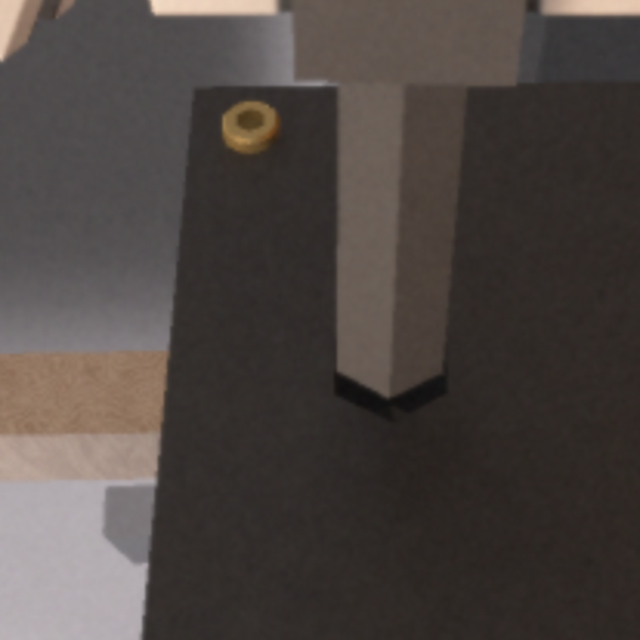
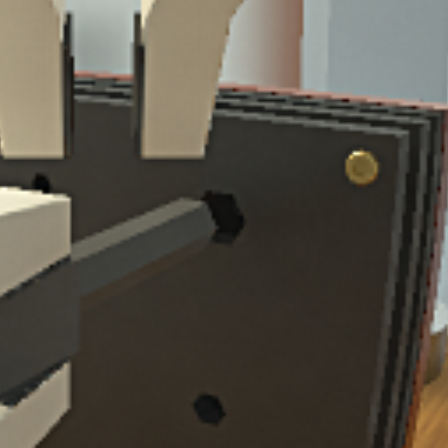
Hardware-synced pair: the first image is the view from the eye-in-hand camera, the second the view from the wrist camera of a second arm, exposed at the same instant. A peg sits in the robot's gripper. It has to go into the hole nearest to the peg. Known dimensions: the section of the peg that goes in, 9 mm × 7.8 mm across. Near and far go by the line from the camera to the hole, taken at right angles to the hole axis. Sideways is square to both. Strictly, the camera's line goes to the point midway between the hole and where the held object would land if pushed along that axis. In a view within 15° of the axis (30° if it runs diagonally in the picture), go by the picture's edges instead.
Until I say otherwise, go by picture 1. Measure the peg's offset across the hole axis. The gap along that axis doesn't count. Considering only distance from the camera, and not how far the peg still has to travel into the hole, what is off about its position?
It is too close to the camera

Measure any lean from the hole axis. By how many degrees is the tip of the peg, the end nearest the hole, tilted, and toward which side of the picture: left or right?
2° to the left

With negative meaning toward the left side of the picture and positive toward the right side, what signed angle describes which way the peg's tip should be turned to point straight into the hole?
+2°

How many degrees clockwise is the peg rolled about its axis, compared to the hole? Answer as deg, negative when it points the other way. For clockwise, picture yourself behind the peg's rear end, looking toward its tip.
1

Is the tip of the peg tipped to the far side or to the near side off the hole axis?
far side

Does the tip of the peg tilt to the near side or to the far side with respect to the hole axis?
far side
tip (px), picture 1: (389, 345)
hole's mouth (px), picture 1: (390, 365)
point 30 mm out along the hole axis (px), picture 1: (389, 109)
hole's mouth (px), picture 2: (218, 218)
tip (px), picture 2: (193, 223)
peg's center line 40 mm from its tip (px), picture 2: (26, 300)
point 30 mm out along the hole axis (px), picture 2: (116, 266)
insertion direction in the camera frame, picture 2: [0.59, -0.15, 0.79]
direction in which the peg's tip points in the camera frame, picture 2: [0.62, -0.18, 0.77]
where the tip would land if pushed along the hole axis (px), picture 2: (209, 215)
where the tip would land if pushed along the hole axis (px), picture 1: (390, 385)
